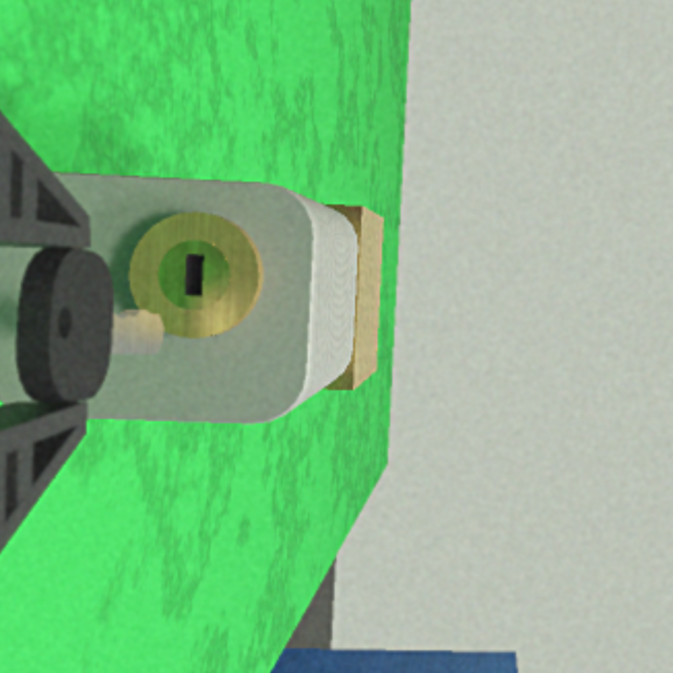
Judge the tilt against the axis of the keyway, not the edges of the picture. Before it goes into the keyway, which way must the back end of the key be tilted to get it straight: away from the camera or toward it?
The back end must be tilted 5.1° away from the camera.

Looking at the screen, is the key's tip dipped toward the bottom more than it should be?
Yes

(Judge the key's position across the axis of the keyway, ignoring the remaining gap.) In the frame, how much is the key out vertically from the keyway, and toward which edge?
10.0 mm, toward the bottom edge

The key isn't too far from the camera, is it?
Yes, it is.

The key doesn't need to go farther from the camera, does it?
No, it doesn't.

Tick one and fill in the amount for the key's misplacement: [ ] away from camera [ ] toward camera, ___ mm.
Away from camera, 4.1 mm
